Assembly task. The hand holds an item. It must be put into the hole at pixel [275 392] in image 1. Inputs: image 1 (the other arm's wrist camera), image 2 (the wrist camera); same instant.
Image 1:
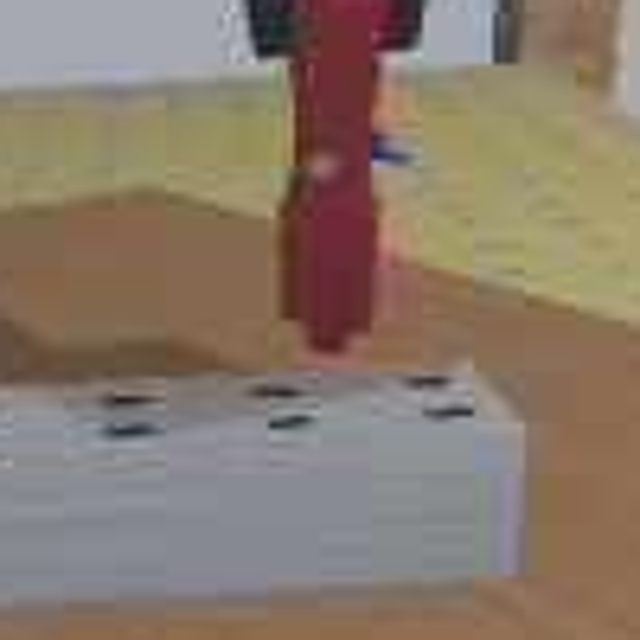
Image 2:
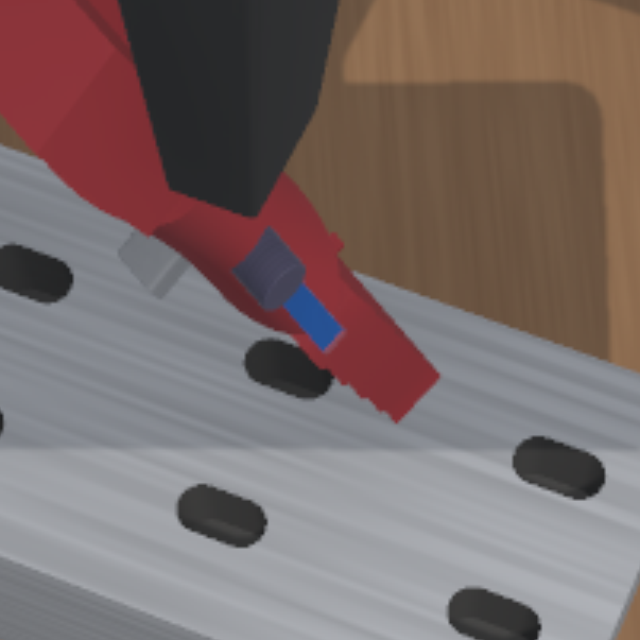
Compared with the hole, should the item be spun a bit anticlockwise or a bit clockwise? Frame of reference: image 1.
anticlockwise

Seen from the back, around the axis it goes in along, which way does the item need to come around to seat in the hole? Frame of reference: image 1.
Counterclockwise

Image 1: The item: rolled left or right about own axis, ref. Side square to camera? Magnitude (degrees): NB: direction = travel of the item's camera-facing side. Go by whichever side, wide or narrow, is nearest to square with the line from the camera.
Hard to tell from this view: somewhere between 63° left and 4° right. A closer look or another angle would help.

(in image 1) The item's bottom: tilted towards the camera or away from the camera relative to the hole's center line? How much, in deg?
Away, 26°

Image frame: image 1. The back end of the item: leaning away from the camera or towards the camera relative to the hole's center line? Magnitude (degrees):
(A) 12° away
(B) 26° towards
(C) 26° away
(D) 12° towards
B

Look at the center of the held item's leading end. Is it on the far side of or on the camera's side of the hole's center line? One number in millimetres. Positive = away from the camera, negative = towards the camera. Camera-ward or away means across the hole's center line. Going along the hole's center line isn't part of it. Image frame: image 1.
1.7
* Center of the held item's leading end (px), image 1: (325, 345)
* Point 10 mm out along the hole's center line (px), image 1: (275, 339)
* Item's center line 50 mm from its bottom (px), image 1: (333, 109)
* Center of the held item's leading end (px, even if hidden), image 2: (375, 345)
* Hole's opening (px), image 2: (288, 368)
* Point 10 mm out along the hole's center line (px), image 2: (280, 301)
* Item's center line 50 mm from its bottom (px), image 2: (162, 154)
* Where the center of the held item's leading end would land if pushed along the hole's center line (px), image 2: (377, 398)
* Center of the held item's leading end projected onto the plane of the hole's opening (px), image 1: (324, 388)

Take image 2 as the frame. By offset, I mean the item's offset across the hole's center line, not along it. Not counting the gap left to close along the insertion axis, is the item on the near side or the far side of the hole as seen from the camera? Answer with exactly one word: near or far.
near

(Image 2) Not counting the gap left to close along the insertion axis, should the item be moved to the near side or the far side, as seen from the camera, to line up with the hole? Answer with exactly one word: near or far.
far
